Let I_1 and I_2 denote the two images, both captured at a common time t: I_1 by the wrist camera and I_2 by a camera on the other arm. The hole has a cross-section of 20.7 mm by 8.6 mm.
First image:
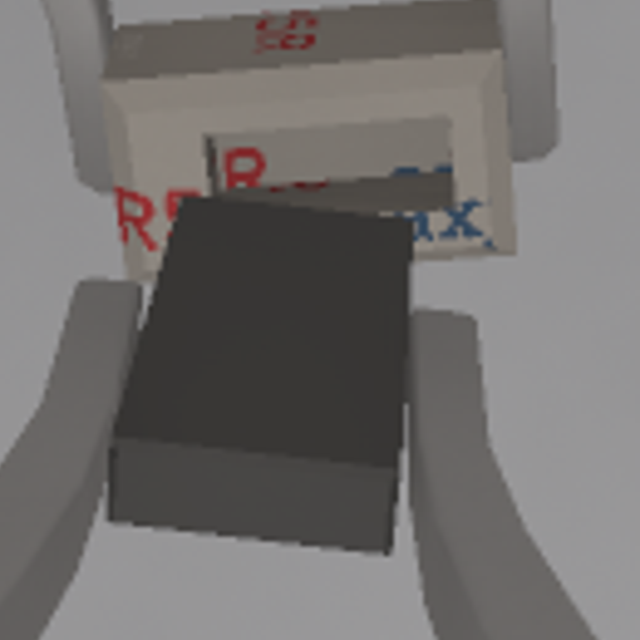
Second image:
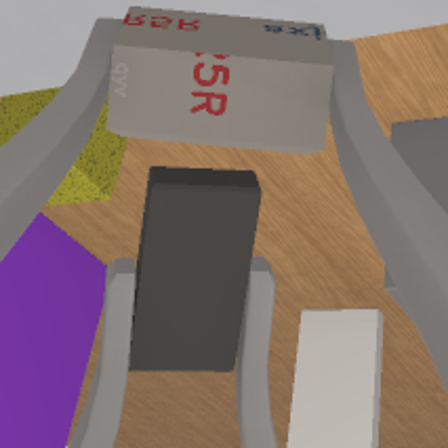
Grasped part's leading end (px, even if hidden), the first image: x=295, y=239
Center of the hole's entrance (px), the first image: x=330, y=172
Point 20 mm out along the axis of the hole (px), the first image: x=325, y=283
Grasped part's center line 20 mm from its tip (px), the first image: x=272, y=372
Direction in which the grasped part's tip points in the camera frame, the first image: [0.08, -0.32, 0.95]
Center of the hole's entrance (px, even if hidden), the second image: x=226, y=127
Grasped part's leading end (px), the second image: x=205, y=176
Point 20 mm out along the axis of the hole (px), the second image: x=216, y=237
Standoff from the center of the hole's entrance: 9.7 mm
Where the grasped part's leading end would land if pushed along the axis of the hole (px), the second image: x=210, y=122
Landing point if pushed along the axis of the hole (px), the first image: x=298, y=187
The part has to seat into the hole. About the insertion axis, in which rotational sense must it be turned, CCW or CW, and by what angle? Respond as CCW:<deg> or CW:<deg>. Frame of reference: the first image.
CCW:10
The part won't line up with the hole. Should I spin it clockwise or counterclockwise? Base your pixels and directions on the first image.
Spin it 10° counterclockwise.
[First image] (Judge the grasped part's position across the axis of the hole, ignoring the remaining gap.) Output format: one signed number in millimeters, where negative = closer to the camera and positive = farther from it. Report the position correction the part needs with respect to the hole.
-1.6
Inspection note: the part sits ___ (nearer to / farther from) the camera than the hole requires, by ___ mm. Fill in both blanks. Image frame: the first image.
Farther from, 1.6 mm
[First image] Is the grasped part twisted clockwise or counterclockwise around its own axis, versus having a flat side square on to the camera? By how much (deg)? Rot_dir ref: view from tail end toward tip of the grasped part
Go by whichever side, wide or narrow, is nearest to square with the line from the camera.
4° counterclockwise
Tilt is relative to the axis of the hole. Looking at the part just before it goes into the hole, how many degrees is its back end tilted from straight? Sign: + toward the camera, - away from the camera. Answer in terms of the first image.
-2°
